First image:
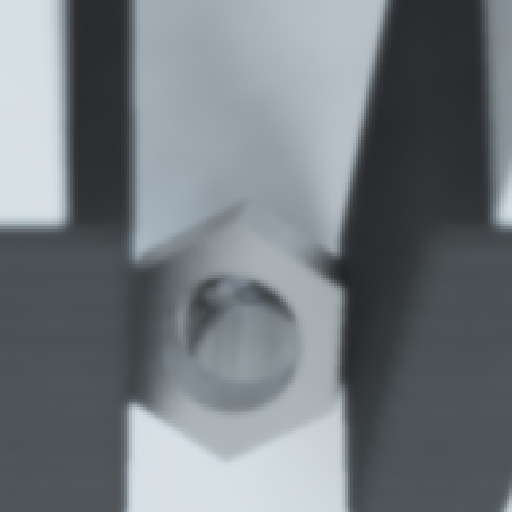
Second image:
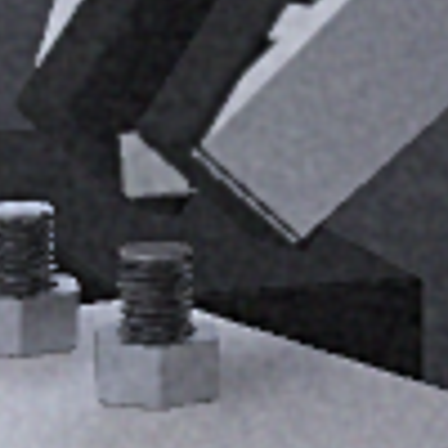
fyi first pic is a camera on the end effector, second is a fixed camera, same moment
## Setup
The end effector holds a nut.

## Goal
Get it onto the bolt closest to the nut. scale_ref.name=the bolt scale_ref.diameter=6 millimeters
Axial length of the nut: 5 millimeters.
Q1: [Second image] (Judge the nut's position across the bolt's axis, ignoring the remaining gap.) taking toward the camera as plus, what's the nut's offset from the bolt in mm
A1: -3 mm

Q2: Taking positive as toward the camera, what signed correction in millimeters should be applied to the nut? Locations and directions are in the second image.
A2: +3 mm

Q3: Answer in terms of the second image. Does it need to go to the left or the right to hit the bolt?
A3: left

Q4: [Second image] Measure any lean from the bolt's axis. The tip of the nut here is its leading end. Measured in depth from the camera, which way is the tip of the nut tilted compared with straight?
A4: Toward the camera

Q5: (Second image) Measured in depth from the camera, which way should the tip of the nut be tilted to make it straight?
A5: Away from the camera

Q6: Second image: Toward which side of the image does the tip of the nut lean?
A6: Right
